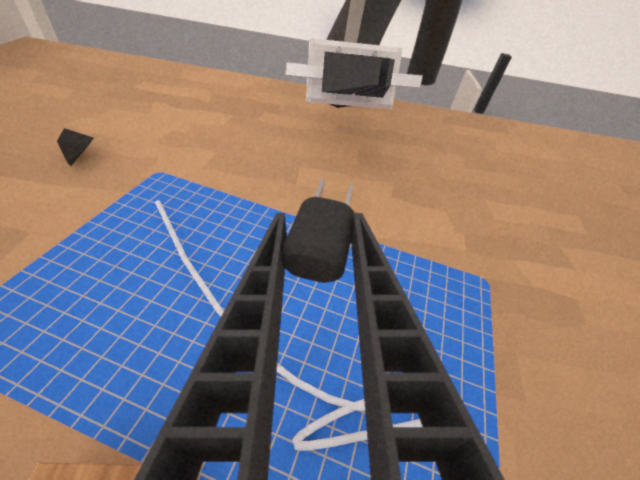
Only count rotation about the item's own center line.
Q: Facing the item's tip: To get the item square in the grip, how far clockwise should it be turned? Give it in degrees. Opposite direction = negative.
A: 6
